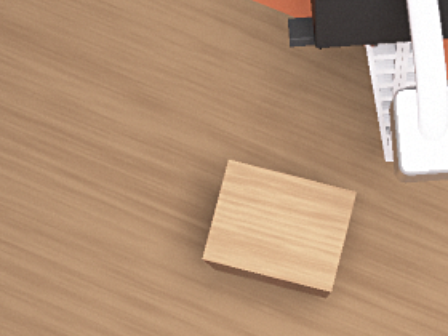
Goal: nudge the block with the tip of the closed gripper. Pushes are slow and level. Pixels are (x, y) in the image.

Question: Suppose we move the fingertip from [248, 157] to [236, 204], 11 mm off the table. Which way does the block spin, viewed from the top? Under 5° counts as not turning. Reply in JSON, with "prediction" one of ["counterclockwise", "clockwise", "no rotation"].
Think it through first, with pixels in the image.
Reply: In the image, it goes mostly down.
The center of mass is at [280, 233]. Projected to the push's height, it's at [281, 239].
The push's line passes left of the center of mass.
Pushing down, left of the center of mass, turns it counterclockwise.
Answer: {"prediction": "counterclockwise"}
